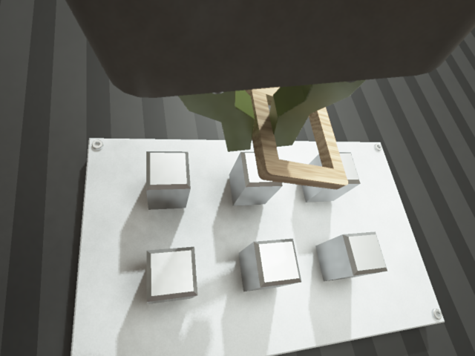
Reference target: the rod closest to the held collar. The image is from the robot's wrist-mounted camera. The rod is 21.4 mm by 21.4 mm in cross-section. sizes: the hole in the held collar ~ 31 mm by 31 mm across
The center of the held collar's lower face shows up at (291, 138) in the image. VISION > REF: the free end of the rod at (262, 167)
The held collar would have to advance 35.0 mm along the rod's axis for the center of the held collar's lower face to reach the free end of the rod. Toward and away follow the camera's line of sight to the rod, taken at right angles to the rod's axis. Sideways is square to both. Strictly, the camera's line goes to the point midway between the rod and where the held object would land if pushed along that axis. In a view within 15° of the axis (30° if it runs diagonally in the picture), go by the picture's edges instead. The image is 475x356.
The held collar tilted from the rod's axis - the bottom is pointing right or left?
left
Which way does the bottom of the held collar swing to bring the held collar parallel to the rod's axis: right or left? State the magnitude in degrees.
13.0 degrees right
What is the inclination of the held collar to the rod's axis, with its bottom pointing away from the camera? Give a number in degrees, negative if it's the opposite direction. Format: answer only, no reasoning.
-12.6
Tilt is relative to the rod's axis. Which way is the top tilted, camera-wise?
Away from the camera.
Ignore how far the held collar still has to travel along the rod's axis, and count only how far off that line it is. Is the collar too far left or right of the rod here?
right
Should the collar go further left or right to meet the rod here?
left
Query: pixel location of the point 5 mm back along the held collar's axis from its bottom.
(299, 132)
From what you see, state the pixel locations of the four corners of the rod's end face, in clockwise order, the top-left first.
(245, 153), (274, 153), (280, 181), (249, 182)
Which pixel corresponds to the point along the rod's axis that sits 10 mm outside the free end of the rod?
(268, 158)
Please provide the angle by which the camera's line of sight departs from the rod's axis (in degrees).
32.0
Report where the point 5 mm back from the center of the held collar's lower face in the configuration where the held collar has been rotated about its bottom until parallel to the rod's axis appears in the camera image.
(296, 132)
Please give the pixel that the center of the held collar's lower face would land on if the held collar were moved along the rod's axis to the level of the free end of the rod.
(266, 171)
